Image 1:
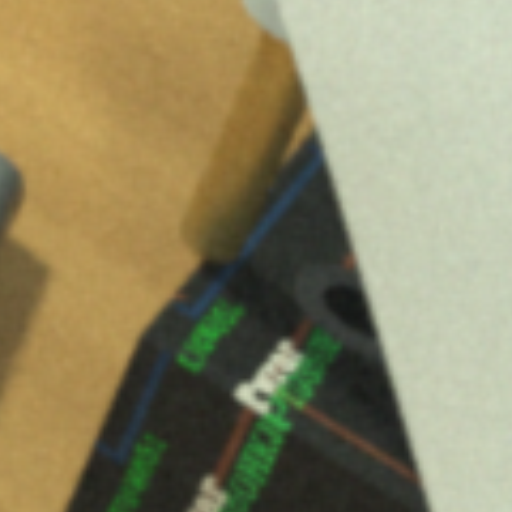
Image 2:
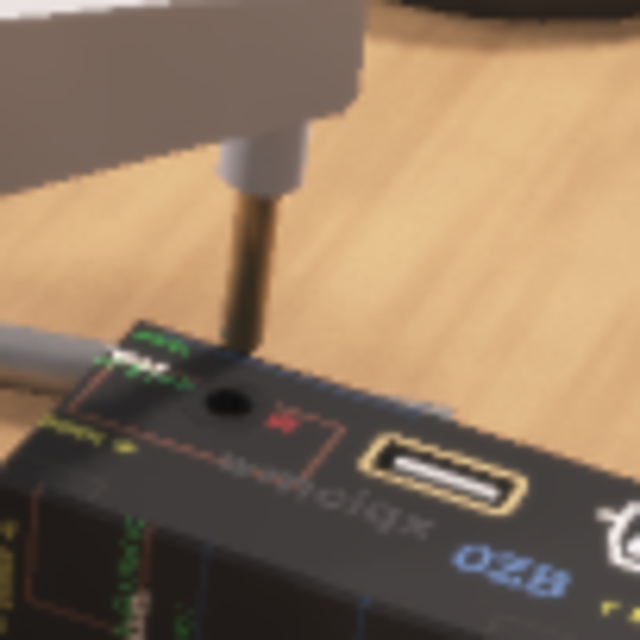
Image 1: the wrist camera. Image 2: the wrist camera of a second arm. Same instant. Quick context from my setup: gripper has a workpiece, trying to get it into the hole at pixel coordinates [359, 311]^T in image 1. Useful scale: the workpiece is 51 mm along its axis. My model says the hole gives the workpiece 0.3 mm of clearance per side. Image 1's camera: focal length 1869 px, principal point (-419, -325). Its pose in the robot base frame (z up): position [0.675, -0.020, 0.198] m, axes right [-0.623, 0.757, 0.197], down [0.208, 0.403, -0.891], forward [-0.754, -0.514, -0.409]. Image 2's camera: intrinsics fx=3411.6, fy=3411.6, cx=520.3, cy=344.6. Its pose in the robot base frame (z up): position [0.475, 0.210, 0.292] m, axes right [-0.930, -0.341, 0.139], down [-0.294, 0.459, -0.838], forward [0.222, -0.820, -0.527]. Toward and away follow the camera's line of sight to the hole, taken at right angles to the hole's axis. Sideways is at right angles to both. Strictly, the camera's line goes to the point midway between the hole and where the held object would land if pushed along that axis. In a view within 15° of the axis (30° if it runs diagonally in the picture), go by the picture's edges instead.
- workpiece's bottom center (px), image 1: (206, 247)
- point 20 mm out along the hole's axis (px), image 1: (484, 54)
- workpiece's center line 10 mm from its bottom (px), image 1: (260, 124)
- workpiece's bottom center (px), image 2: (241, 345)
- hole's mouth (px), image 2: (228, 404)
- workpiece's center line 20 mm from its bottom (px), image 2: (263, 154)
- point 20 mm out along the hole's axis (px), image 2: (250, 210)
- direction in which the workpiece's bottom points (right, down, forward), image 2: [-0.14, 0.84, 0.53]
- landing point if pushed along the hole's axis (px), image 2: (241, 346)
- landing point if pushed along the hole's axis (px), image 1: (206, 249)
